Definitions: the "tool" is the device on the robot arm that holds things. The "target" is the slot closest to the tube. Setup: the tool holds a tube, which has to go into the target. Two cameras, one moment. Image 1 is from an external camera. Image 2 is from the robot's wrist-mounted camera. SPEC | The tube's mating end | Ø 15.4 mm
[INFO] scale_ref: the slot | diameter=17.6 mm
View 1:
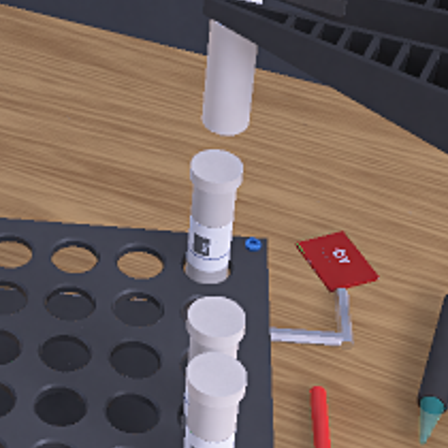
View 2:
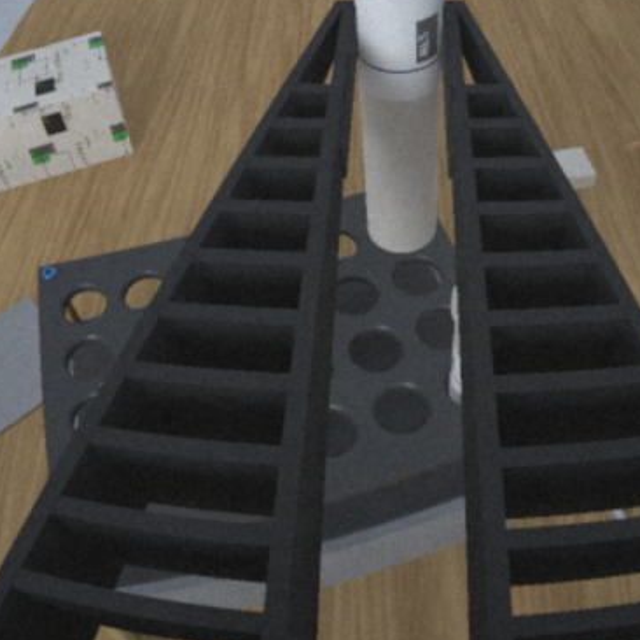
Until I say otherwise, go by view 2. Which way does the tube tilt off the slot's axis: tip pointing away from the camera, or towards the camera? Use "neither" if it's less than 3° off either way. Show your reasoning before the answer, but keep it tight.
If it were straight, the tube would be seen about 41° from end-on
It's seen about 41° from end-on
Its back end leans 41 - 41 = 0°
Answer: neither
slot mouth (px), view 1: (206, 313)
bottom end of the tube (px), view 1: (225, 122)
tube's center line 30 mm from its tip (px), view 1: (232, 50)
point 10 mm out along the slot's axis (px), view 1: (208, 293)
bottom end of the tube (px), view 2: (402, 229)
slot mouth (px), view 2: (402, 407)
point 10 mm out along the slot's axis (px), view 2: (402, 394)
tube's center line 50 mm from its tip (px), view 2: (399, 50)
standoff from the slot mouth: 89.9 mm
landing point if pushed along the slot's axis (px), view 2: (404, 406)
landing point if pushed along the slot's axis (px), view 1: (205, 311)
